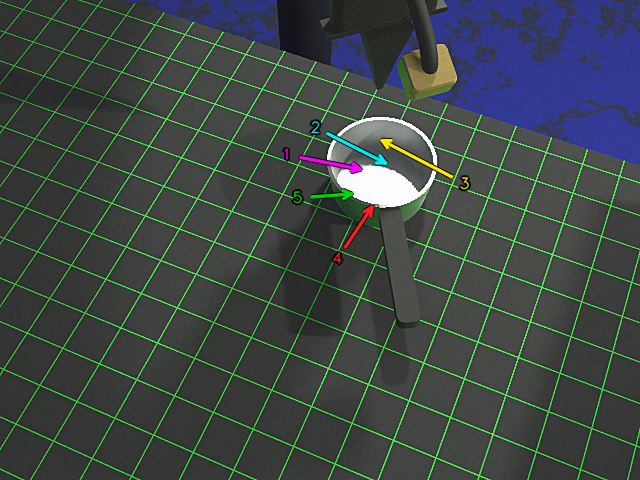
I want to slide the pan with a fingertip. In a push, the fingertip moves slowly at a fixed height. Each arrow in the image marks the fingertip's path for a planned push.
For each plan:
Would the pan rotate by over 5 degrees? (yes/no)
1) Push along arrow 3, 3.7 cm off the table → yes
